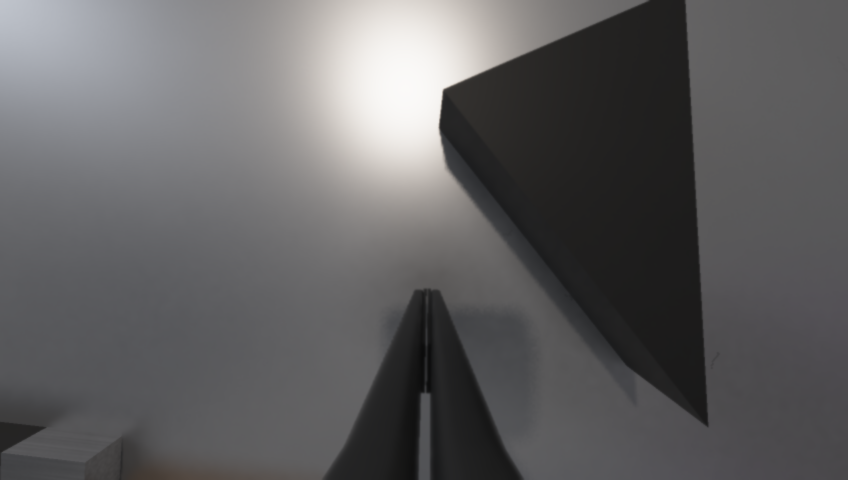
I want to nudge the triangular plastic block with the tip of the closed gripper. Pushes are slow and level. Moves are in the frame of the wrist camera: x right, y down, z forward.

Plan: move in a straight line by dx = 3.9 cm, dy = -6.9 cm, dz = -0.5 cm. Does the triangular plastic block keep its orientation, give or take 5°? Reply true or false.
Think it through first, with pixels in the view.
The push goes from (426, 309) to (586, 33).
In the view, it goes mostly up.
The center of mass is at (580, 181). Projected to the push's height, it's at (591, 178).
The push's line passes left of the center of mass.
Pushing up, left of the center of mass, turns it clockwise.
Answer: false
